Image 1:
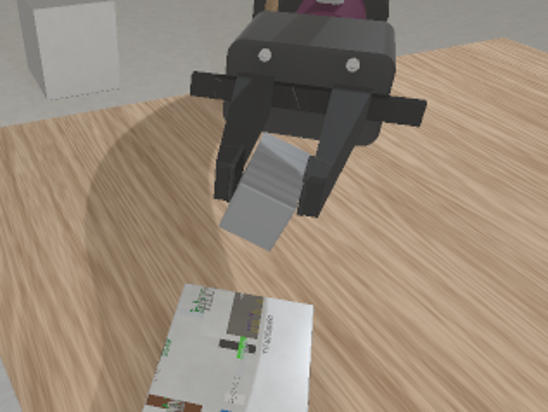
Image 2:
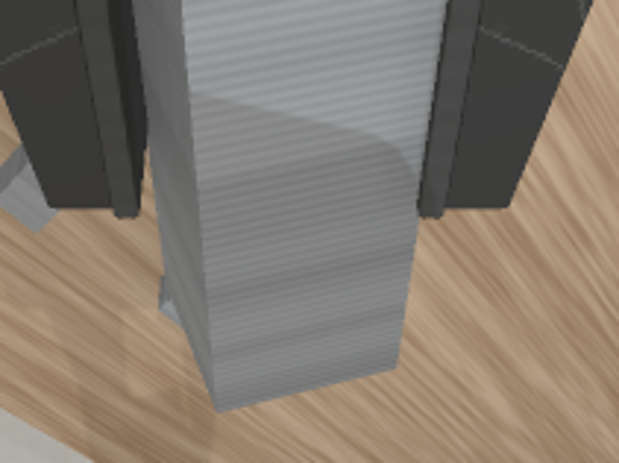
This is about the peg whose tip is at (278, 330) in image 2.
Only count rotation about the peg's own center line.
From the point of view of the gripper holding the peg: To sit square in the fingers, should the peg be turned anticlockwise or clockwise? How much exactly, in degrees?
Clockwise, 18°
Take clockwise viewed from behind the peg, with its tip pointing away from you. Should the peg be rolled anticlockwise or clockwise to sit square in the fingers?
Clockwise
